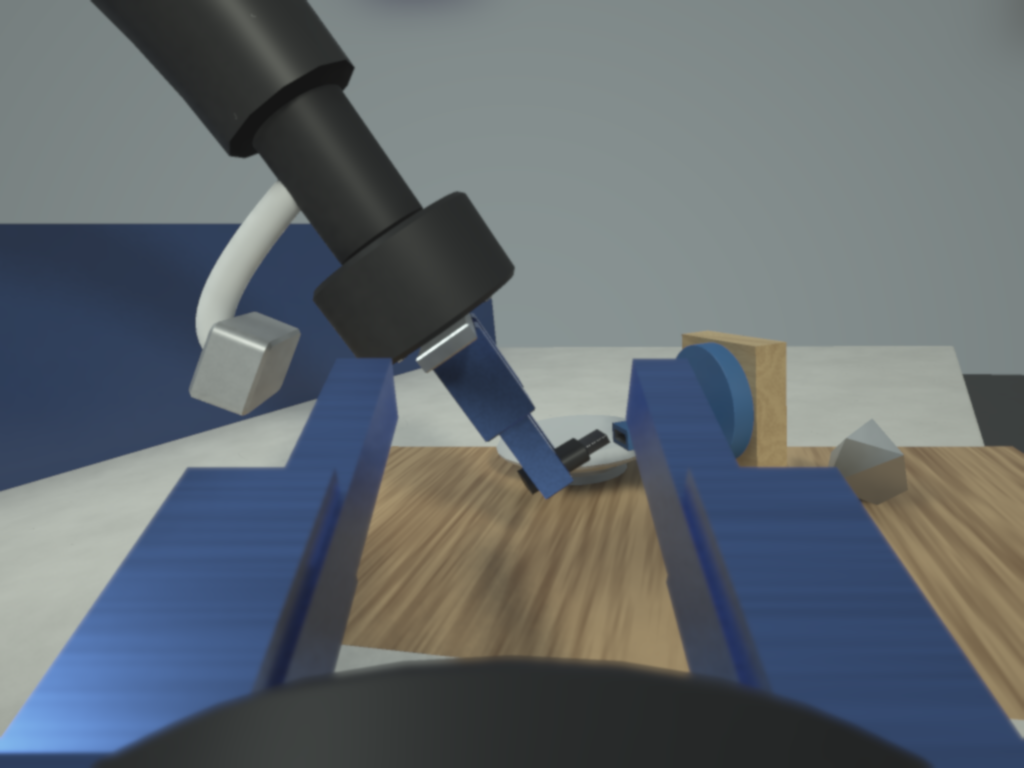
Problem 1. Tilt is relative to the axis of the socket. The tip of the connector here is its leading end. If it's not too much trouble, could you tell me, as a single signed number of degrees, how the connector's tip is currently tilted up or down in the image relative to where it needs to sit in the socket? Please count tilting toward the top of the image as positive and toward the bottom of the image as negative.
+20.6°
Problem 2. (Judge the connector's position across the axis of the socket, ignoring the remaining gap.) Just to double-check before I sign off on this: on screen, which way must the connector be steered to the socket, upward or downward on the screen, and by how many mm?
Downward, 1.8 mm
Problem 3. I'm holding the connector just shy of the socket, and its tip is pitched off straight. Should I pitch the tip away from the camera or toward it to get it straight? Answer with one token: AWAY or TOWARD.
AWAY
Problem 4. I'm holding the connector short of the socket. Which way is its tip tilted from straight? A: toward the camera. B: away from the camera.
A
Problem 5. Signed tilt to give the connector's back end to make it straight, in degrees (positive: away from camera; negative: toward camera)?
-7.9°
